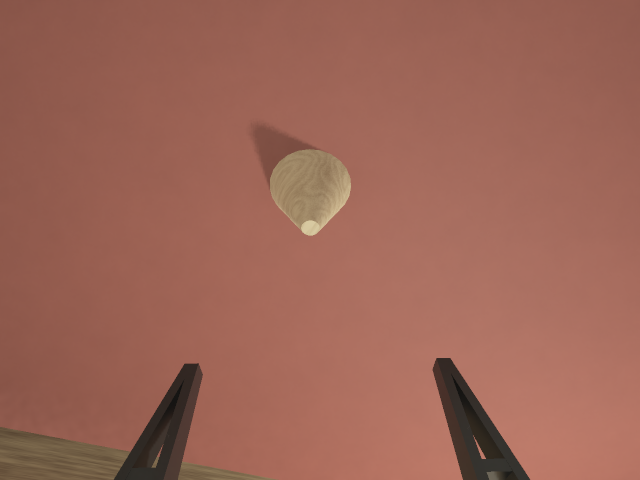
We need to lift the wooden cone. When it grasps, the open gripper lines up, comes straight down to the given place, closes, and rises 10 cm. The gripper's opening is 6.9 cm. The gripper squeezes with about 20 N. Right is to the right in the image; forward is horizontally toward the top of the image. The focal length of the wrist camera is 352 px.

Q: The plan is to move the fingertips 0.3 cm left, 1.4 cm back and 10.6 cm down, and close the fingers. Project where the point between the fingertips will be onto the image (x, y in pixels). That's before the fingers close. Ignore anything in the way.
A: (309, 208)

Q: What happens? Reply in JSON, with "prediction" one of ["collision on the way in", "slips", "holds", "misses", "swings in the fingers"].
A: {"prediction": "holds"}

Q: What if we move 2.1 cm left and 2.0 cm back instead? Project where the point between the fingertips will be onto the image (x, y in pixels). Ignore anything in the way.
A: (254, 400)

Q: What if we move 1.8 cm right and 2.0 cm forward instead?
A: (387, 323)

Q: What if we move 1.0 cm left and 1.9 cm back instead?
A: (289, 399)

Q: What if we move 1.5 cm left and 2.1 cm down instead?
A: (272, 311)

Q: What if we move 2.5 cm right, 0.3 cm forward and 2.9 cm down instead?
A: (387, 285)

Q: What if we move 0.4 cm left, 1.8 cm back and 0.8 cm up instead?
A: (305, 422)

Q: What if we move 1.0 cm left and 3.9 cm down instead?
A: (289, 274)
